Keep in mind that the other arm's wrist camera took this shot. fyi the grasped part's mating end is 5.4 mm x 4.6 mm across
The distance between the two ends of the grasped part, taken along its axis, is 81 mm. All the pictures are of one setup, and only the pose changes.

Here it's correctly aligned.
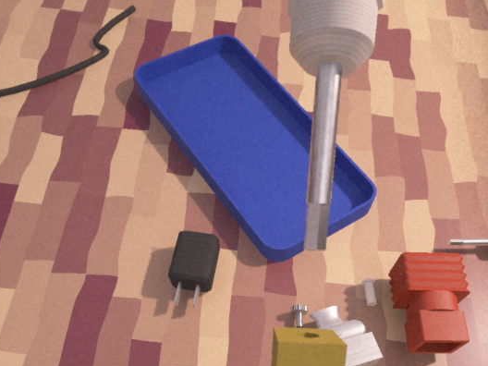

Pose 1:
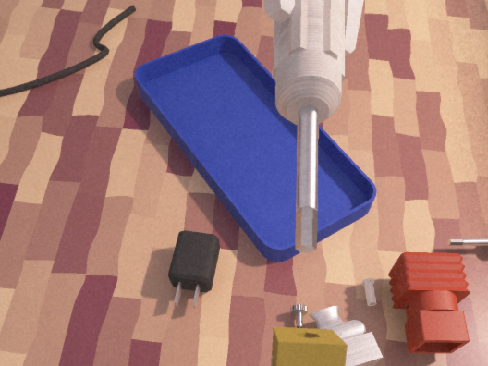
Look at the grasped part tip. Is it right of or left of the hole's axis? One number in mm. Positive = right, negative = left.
-2.0

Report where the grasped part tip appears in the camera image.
x=306, y=250

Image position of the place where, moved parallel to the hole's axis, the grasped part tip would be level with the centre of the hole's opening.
x=300, y=328

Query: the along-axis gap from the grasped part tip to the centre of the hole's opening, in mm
19.6 mm

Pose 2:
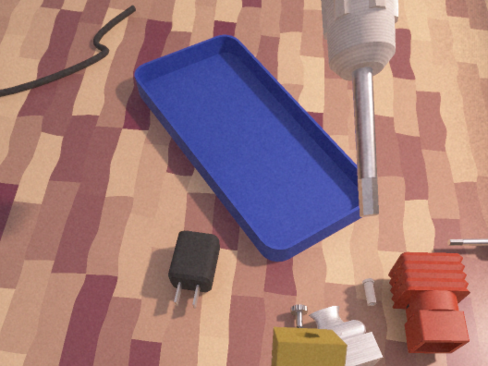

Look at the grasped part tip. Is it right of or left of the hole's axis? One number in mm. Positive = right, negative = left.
+12.7

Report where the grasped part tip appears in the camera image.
x=369, y=216

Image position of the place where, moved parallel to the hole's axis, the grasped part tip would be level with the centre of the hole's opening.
x=357, y=319

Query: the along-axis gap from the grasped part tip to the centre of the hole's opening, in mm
30.0 mm

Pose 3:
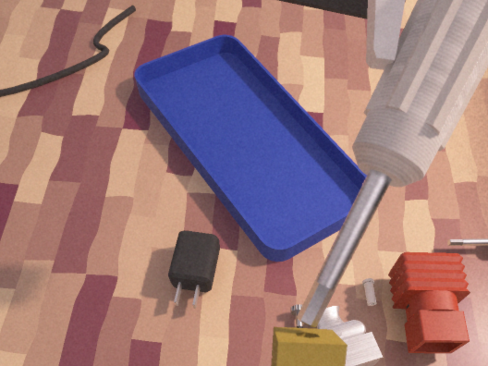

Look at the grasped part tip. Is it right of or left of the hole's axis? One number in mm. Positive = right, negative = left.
-0.6

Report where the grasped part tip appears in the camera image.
x=306, y=323

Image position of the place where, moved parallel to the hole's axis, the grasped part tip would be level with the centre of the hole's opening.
x=305, y=332

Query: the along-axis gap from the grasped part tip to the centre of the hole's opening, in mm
2.4 mm

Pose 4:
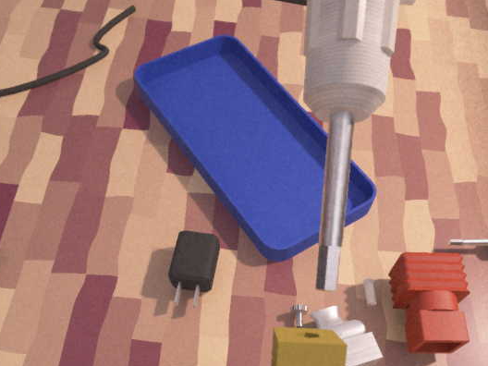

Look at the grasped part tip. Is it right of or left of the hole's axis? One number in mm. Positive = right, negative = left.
+3.5

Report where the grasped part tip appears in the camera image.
x=326, y=290

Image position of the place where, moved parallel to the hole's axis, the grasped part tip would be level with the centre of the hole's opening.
x=322, y=335

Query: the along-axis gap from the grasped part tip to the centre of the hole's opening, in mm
10.8 mm

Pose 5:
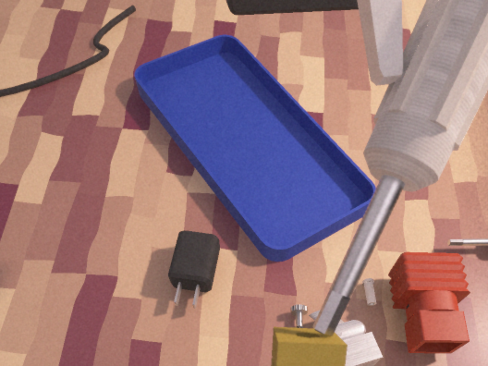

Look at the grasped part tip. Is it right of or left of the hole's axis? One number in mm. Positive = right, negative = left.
+3.3

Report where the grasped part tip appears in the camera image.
x=321, y=332

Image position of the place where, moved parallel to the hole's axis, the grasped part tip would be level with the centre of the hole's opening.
x=321, y=335

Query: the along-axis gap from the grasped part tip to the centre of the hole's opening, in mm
0.8 mm

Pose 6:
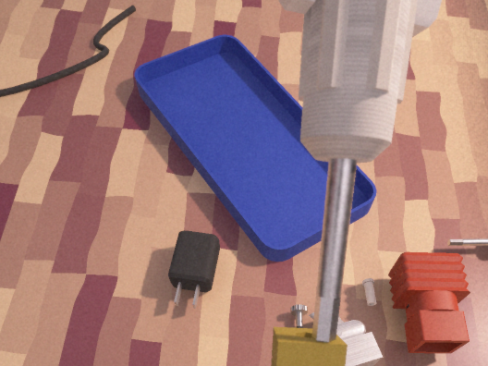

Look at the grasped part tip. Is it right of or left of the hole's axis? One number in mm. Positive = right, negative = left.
+3.8

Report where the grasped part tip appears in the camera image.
x=323, y=339

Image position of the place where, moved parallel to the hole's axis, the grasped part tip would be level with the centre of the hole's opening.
x=323, y=340

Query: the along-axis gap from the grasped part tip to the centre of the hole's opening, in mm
0.4 mm

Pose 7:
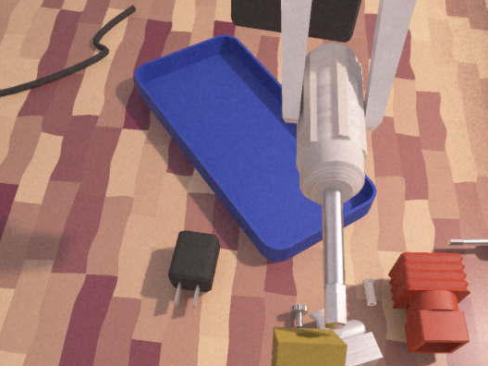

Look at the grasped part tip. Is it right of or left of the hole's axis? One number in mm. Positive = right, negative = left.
+6.3

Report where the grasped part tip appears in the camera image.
x=335, y=326

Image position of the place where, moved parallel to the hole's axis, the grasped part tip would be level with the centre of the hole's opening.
x=334, y=336

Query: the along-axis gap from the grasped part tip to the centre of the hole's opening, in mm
2.4 mm
